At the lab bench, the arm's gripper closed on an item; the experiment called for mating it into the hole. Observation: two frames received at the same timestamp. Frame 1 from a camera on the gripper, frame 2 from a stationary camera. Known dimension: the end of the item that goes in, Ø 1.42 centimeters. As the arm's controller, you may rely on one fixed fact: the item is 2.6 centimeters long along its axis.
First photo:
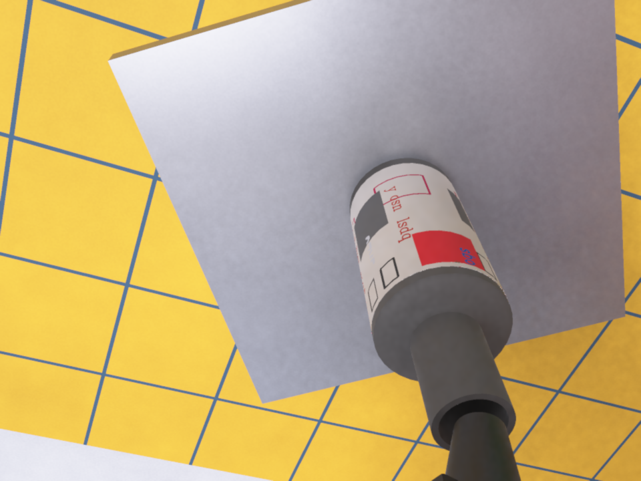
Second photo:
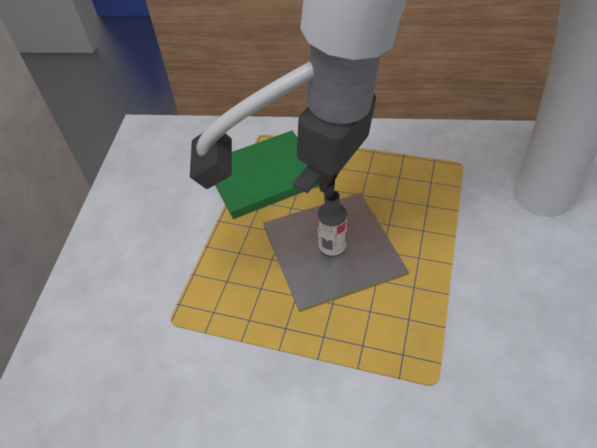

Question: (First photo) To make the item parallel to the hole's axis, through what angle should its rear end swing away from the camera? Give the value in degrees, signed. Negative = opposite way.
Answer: 5

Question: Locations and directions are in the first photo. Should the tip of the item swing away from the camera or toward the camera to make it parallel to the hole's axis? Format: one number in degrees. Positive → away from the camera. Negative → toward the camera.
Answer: -5

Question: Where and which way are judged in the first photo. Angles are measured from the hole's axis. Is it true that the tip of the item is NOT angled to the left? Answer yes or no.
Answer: yes

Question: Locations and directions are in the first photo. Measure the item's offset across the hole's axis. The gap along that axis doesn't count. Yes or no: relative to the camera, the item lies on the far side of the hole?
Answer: No
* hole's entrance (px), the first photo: (473, 424)
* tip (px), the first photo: (480, 431)
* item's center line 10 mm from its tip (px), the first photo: (481, 470)
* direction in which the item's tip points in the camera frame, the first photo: [0.16, -0.51, 0.85]
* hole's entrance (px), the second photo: (331, 195)
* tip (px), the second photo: (328, 193)
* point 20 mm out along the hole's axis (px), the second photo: (331, 183)
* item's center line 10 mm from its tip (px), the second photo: (328, 188)
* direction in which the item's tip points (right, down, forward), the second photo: [0.06, 0.45, 0.89]
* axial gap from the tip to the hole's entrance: 5 mm
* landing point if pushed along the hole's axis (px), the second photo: (328, 196)
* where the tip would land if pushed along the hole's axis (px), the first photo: (473, 411)
